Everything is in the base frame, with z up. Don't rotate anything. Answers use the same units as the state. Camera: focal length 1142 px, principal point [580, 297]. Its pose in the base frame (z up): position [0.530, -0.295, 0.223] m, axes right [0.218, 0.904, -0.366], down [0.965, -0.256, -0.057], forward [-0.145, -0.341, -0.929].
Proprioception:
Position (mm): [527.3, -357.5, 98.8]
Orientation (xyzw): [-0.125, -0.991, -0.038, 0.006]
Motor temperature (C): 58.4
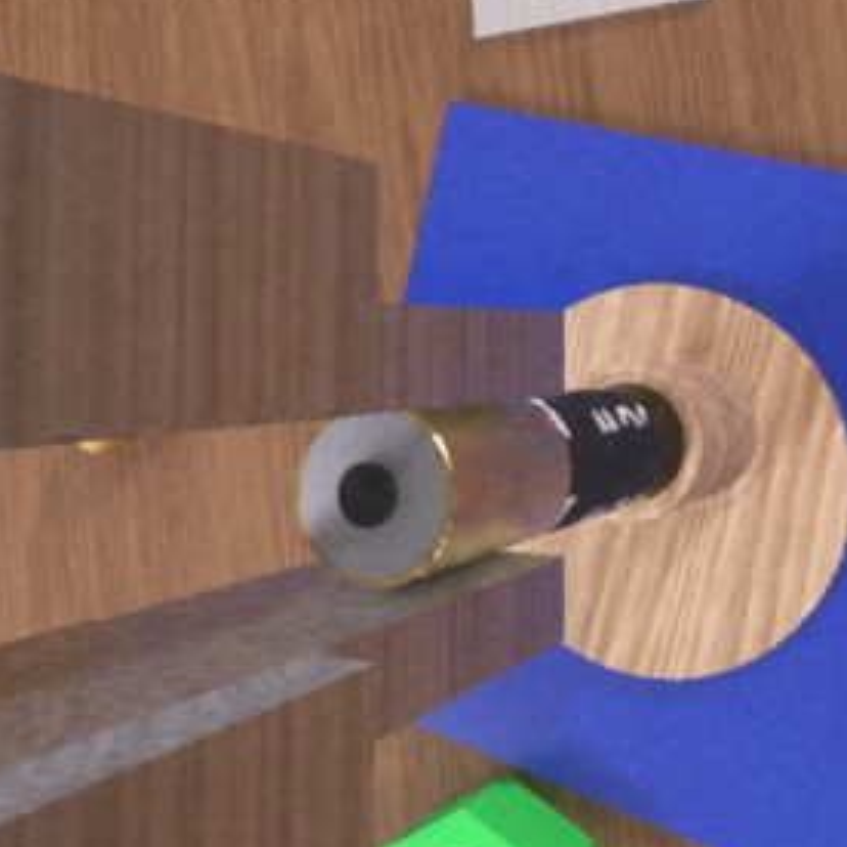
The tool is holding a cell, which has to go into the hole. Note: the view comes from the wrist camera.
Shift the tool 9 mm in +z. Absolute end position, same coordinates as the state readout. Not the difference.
[527.3, -357.5, 107.8]

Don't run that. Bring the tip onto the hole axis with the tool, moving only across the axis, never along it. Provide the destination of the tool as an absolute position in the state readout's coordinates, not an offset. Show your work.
Now at [527.3, -357.5, 98.8]
Move by [-0.4, -0.1, 0.0]
x: 527.3 - 0.4 = 526.9
y: -357.5 - 0.1 = -357.6
z: 98.8 + 0.0 = 98.8
Answer: [526.9, -357.6, 98.8]
